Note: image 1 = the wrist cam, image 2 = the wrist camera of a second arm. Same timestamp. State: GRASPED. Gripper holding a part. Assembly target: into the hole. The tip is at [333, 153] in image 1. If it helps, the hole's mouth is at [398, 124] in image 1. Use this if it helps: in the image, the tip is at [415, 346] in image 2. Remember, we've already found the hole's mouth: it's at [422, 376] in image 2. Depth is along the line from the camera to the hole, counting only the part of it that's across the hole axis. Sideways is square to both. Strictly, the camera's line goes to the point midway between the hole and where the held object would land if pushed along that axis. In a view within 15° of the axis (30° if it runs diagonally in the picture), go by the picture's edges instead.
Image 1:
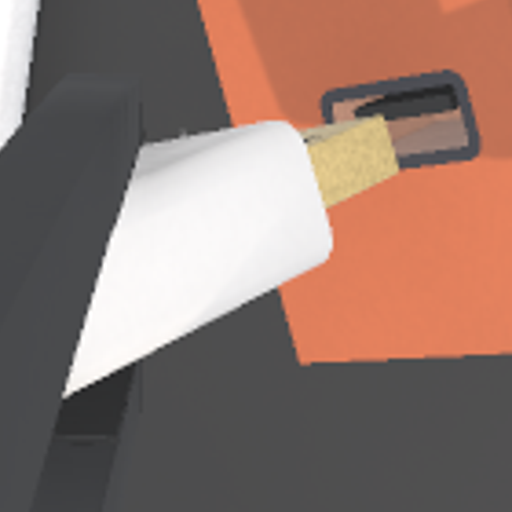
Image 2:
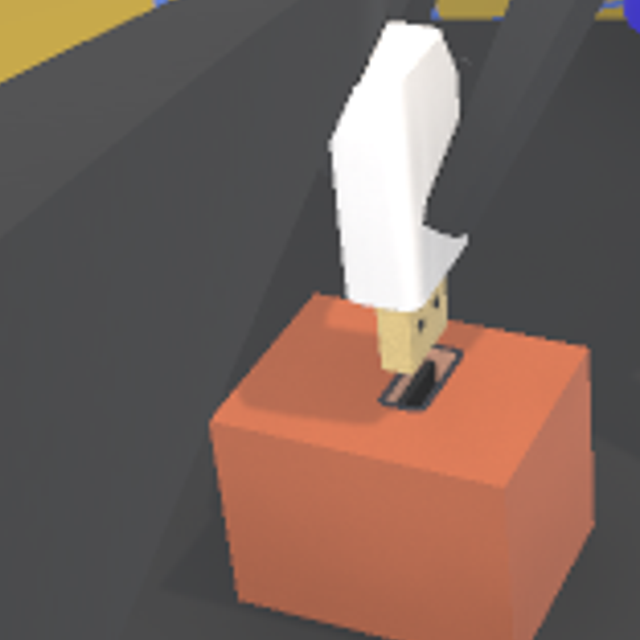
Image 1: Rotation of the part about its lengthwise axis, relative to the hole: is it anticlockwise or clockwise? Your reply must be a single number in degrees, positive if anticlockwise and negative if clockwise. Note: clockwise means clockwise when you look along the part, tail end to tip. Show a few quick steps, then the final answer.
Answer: Across its tip, its midline runs from [324, 124] to [341, 182]
Matched to the hole, that would run from [325, 124] to [340, 182]
So it's rolled about 1° anticlockwise
Final answer: 1
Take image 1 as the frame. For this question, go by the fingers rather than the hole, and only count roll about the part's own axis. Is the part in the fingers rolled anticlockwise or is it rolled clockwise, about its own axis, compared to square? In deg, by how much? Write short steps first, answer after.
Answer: Across its tip, its midline runs from [324, 124] to [341, 182]
Square in the fingers, that would run from [333, 125] to [332, 181]
So it's rolled about 23° anticlockwise
Final answer: 23° anticlockwise
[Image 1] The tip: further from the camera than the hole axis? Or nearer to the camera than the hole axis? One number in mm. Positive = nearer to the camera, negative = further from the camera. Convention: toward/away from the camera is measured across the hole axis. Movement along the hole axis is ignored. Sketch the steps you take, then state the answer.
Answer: Image 1: tip at [333, 153], hole at [398, 124]
Image 2: tip at [415, 346], hole at [422, 376]
Let g be the gap along the axis, d the offset away from image 1's camera, and s the offset downward in image 1
s ≈ 0.0 mm
In image 1 it looks 5.4 mm out along the axis: 0.65 g + 0.76 d = 5.4
In image 2 it looks 4.0 mm out along the axis: 0.8 g - 0.58 d - 0.16 s = 4.0
Solving: g = 6.3 mm, d = 1.7 mm
Final answer: -1.7
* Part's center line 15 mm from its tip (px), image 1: [199, 214]
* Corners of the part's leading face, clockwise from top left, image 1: [267, 135], [384, 113], [402, 172], [283, 191]
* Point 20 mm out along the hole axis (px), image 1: [227, 202]
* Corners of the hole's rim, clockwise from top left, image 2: [424, 346], [457, 353], [419, 408], [385, 400]
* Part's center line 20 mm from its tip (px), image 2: [404, 217]
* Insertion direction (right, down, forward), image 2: [0.02, 0.85, 0.53]
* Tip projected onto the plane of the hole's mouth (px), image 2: [419, 384]
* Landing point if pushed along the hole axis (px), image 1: [383, 130]
